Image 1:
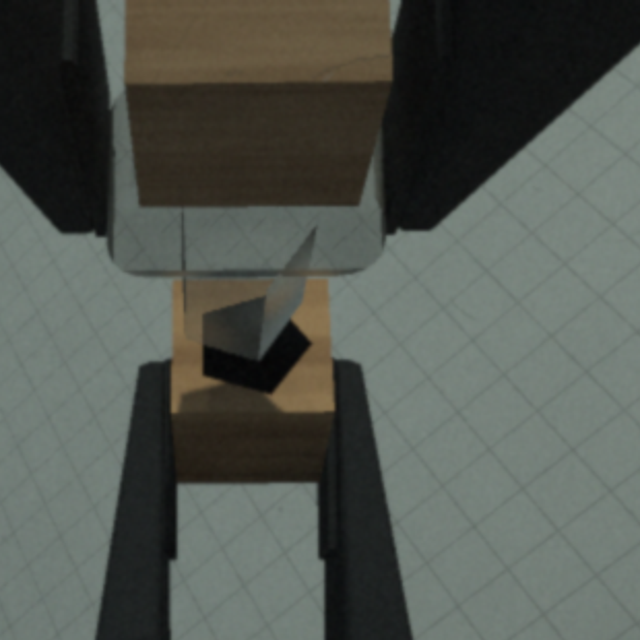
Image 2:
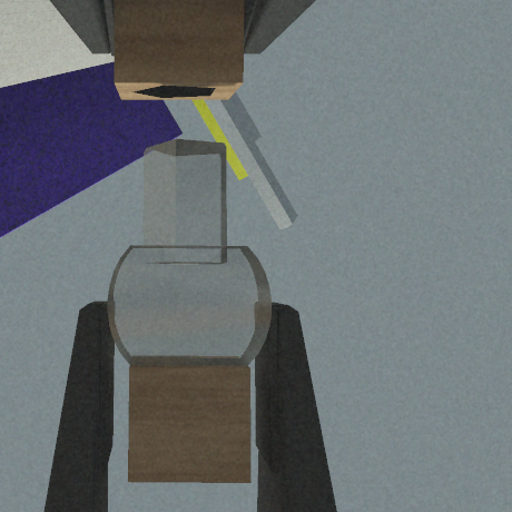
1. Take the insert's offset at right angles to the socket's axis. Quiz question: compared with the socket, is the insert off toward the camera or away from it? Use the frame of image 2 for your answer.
Toward it
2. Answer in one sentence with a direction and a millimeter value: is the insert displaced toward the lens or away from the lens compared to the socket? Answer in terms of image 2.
It is displaced 1 mm toward the lens.
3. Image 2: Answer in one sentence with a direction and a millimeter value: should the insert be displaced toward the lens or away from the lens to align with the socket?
It should be displaced 1 mm away from the lens.
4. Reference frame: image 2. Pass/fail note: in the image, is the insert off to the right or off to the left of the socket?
Off to the right
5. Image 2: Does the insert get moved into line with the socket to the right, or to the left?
left
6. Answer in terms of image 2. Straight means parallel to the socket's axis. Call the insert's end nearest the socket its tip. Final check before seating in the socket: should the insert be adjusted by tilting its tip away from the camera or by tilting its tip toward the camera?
It should be adjusted by tilting its tip 10° toward the camera.
